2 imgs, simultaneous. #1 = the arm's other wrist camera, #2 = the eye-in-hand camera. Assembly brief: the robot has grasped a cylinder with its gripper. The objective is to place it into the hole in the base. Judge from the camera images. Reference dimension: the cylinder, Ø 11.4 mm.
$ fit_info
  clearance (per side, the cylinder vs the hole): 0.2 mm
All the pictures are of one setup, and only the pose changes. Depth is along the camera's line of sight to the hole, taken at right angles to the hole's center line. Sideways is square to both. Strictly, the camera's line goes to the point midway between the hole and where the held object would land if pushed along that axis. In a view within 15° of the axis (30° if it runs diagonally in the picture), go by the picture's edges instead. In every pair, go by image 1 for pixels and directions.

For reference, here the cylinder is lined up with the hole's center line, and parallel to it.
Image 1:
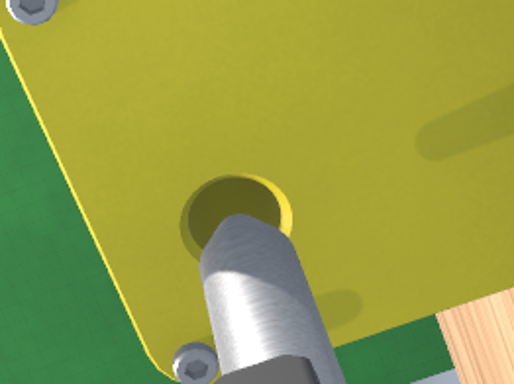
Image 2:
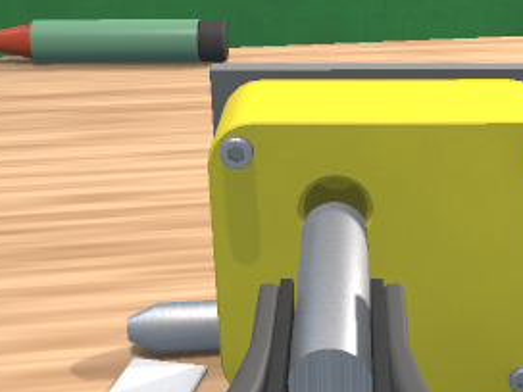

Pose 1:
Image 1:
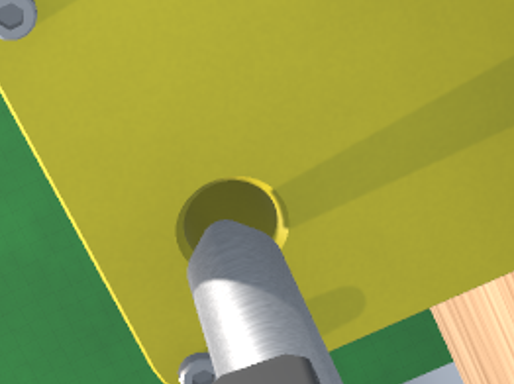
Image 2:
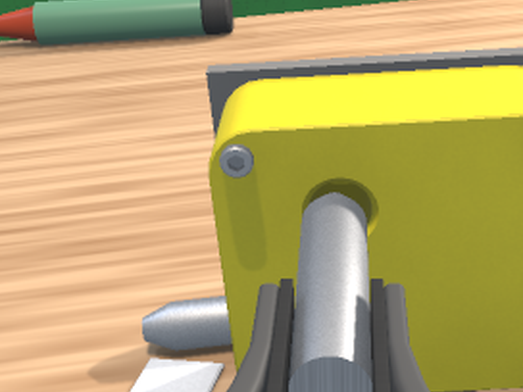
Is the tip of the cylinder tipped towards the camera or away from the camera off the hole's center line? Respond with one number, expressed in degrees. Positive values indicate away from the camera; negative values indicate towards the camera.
0
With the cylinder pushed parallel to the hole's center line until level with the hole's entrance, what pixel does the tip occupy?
[224, 238]

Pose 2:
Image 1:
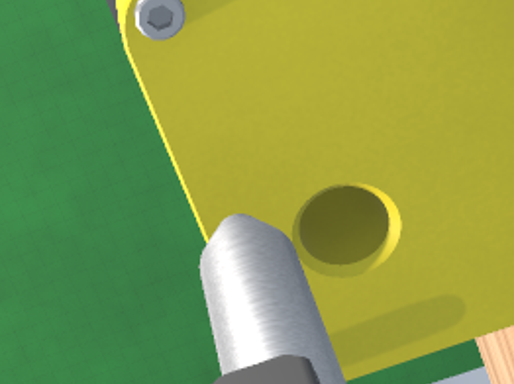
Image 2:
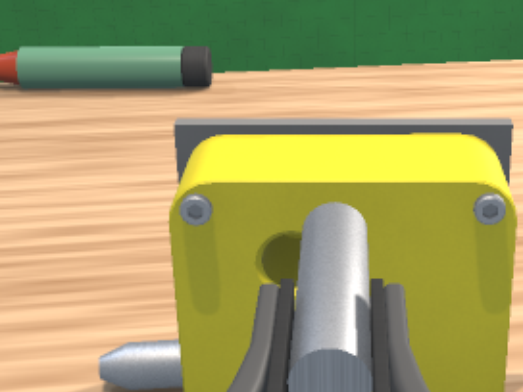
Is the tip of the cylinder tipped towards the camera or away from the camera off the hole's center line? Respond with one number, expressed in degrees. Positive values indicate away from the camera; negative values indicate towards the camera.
0
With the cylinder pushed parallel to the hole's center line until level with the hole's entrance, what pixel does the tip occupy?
[232, 210]

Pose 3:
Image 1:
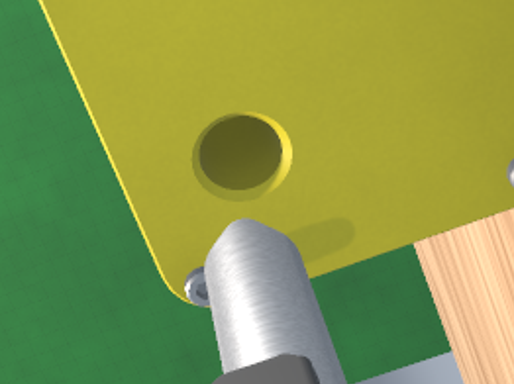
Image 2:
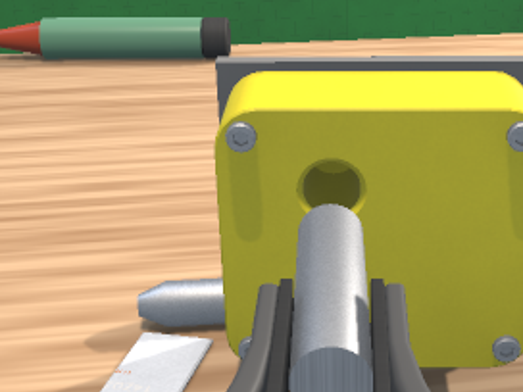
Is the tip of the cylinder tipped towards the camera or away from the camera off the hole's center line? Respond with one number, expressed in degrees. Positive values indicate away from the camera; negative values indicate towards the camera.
+1
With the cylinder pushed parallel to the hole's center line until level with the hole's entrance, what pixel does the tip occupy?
[221, 163]

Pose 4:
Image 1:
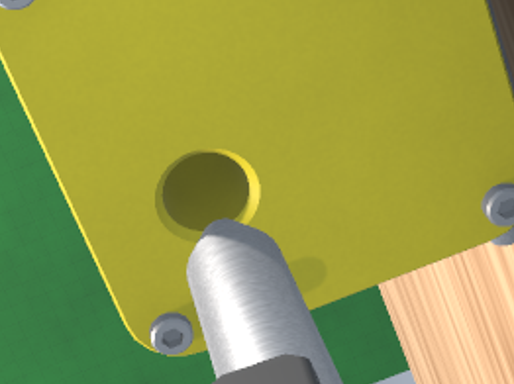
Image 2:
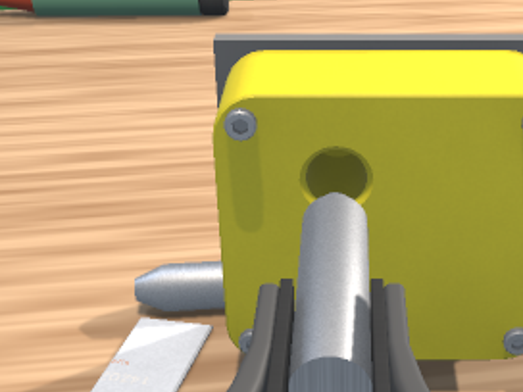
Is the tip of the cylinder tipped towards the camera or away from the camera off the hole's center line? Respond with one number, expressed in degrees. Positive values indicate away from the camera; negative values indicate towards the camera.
0
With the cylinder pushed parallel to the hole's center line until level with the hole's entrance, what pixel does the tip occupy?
[207, 196]
